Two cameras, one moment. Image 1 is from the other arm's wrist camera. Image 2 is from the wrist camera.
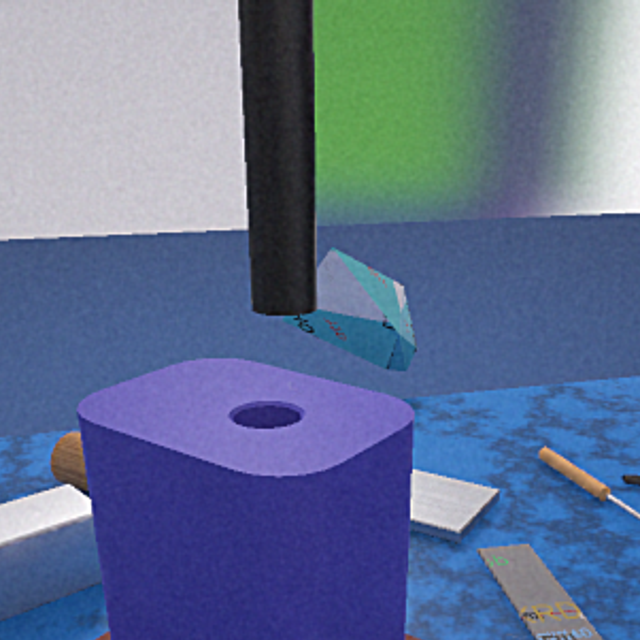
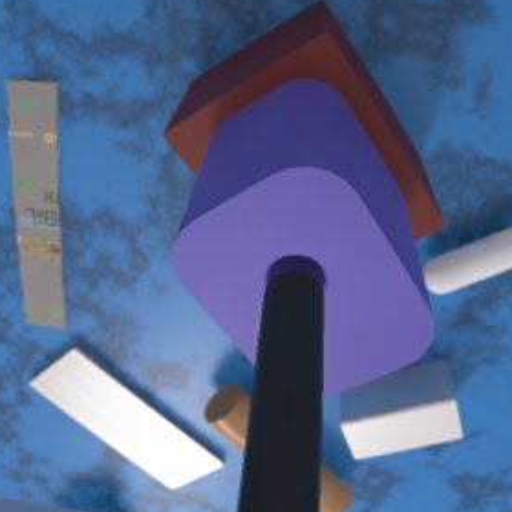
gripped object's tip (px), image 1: (284,308)
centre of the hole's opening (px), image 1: (267,414)
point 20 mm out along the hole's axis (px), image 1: (262,308)
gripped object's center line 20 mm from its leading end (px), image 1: (280,177)
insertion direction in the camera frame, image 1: [-0.01, 0.89, 0.46]
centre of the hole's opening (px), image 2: (295,281)
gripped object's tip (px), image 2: (294,295)
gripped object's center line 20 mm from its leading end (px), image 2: (288,378)
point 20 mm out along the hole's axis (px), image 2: (293,340)
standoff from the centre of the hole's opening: 23.1 mm
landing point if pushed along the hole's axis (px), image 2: (296,229)
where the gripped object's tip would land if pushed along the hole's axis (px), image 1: (288,440)

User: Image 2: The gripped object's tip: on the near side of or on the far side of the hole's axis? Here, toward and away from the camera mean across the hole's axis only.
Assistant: near side

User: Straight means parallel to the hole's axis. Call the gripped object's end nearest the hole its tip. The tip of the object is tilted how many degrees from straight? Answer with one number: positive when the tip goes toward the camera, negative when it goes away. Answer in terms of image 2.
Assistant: +3°

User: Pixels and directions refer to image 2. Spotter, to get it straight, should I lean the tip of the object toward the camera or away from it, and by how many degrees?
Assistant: Away from the camera, 3°
